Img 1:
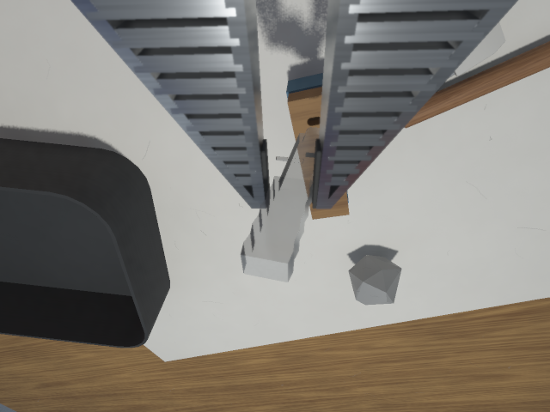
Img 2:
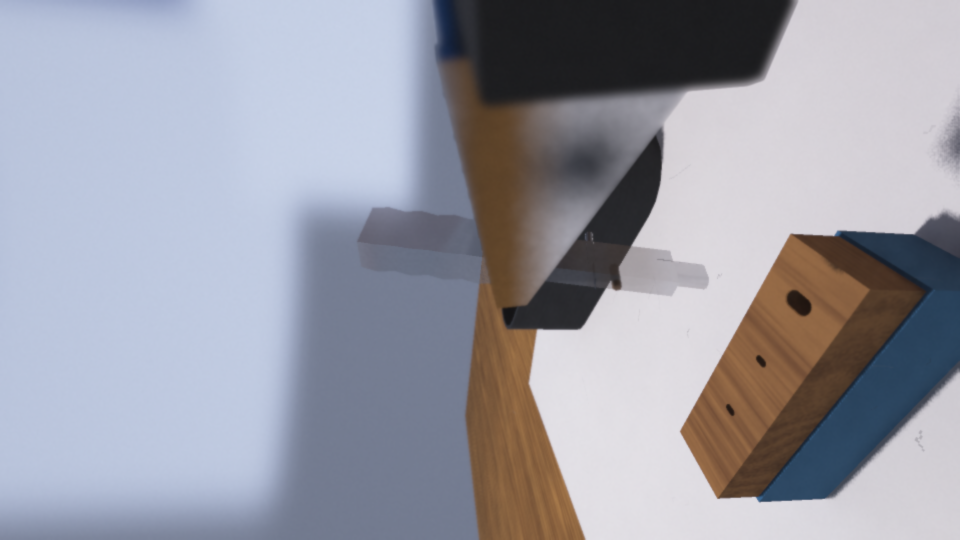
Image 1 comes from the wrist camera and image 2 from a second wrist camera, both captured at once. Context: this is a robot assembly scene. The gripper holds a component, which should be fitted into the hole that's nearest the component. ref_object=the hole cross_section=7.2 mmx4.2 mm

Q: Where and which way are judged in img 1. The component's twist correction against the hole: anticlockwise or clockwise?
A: The twist correction is anticlockwise.
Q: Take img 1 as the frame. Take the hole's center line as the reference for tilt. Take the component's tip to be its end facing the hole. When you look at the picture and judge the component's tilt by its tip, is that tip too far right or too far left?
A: The tip is too far right.
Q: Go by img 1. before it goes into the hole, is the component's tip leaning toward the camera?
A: yes
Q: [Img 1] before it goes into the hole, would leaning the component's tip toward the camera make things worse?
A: yes
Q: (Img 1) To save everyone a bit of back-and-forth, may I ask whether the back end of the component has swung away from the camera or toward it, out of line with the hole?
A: Away
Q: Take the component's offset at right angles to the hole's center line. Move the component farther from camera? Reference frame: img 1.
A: Yes
